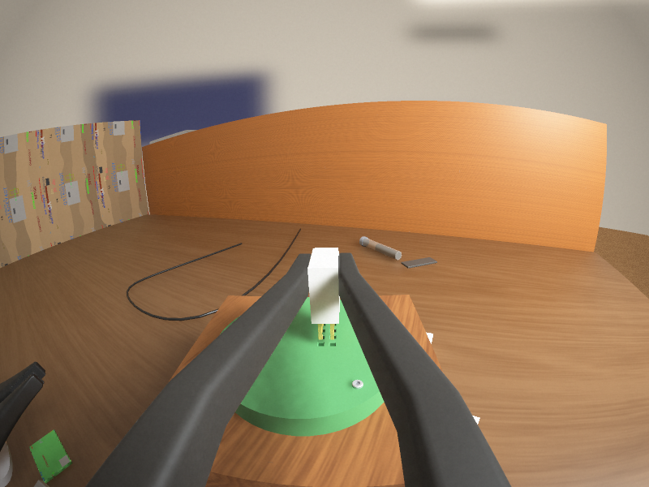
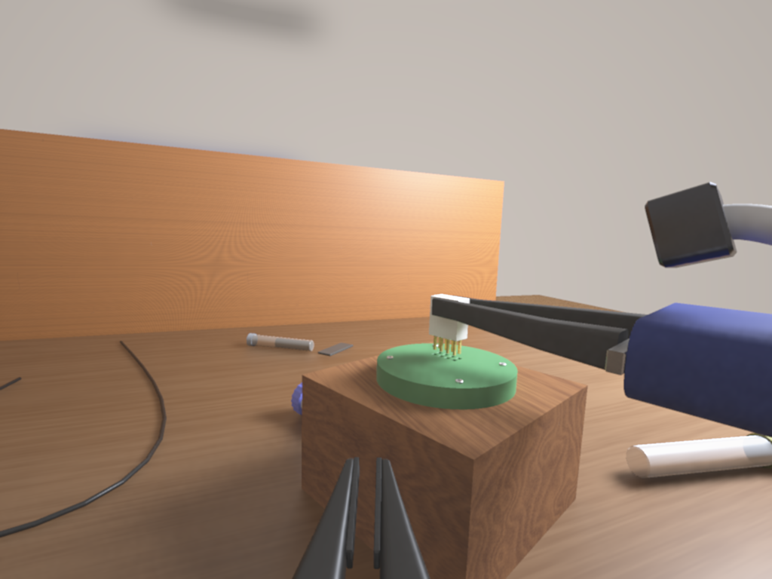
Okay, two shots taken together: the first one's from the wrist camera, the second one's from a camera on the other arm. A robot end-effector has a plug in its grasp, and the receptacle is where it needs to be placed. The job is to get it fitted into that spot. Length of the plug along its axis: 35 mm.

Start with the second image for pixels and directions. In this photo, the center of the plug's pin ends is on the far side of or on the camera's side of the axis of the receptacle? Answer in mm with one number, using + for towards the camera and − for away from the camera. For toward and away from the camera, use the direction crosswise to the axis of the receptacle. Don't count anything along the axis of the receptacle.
-0.1
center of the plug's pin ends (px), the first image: (327, 328)
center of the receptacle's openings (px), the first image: (327, 333)
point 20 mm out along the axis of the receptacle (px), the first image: (325, 296)
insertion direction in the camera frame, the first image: [0.04, 0.95, 0.31]
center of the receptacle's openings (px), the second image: (446, 356)
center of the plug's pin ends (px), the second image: (446, 351)
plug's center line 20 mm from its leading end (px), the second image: (448, 320)
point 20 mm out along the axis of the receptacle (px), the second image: (448, 325)
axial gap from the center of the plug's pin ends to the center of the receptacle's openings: 3.1 mm
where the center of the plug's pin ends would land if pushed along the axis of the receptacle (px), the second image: (446, 356)
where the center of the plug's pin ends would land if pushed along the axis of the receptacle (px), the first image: (327, 333)
